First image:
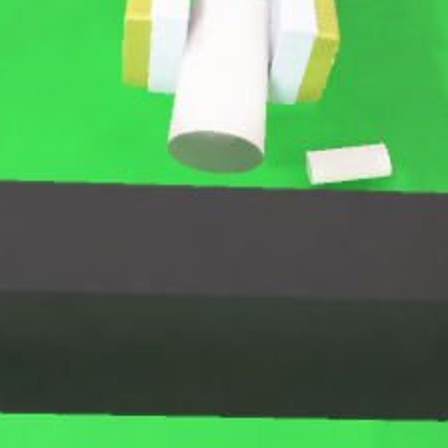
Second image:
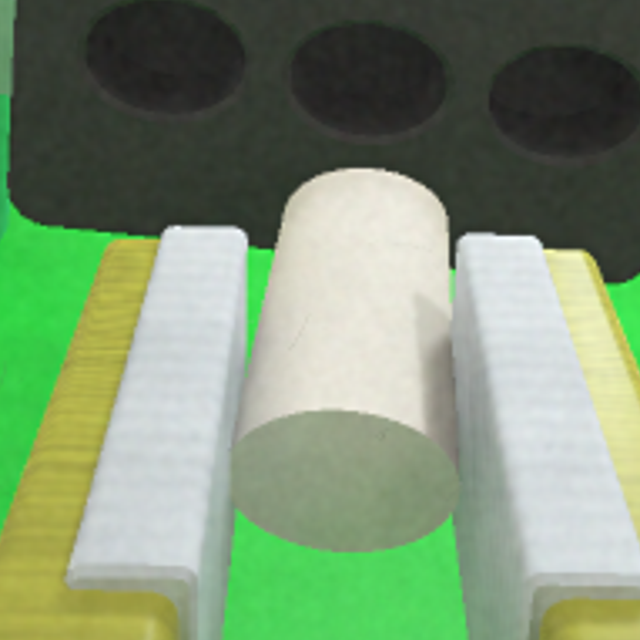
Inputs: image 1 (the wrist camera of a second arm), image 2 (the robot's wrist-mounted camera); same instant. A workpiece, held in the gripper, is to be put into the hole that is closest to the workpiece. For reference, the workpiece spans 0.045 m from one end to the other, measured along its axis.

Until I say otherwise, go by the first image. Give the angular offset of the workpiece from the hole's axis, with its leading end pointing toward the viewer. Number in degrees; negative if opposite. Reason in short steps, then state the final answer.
Leading end at (215, 153)
30 mm back along its center line: (226, 50)
If it were straight, that would be at (217, 50)
The difference has a component of 0.2 px toward the viewer
At about 3.07 px/mm, that's 0.2 / 3.07 = 0.1 mm
Its tail end leans asin(0.1 / 30) = 0° that way
Answer: 0
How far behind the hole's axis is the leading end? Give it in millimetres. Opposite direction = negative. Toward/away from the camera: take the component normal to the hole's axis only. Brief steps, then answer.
The first image: leading end at (215, 153), hole at (213, 253)
The second image: leading end at (365, 222), hole at (368, 83)
Let g be the gap along the axis, d the offset away from the first image's camera, and s the offset to the right in the first image
s ≈ 0.0 mm
In the first image it looks 19.8 mm out along the axis: 0.87 g - 0.48 d = 19.8
In the second image it looks 16.6 mm out along the axis: 0.38 g + 0.9 d - 0.2 s = 16.6
Solving: g = 26.7 mm, d = 7.2 mm
Answer: 7.2
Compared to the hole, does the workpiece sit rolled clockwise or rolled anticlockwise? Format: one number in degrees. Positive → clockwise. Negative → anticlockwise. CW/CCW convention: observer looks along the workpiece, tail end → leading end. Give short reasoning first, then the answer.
Across its leading end, its midline runs from (167, 146) to (262, 159)
Matched to the hole, that would run from (167, 148) to (263, 157)
So it's rolled about 5° anticlockwise
Answer: -5
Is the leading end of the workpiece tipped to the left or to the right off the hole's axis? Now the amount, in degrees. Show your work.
Leading end at (215, 153)
30 mm back along its center line: (226, 50)
If it were straight, that would be at (217, 50)
The difference has a component of 9.2 px to the right
At about 4.27 px/mm, that's 9.2 / 4.27 = 2.2 mm
Its tail end leans asin(2.2 / 30) = 4° that way, so its leading end points to the left
Answer: Left, 4°
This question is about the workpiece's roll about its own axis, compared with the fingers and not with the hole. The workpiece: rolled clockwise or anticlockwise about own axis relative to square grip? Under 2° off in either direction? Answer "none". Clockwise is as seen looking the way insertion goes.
none
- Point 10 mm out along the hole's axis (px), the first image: (214, 203)
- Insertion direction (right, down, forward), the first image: [0.00, 0.74, -0.67]
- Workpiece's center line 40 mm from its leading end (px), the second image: (345, 443)
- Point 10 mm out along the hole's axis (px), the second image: (370, 112)
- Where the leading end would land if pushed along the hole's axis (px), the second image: (361, 129)
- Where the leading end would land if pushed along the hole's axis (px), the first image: (212, 273)
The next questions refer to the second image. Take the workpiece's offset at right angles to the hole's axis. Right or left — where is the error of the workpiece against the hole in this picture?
Left
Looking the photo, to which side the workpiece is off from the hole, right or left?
Left
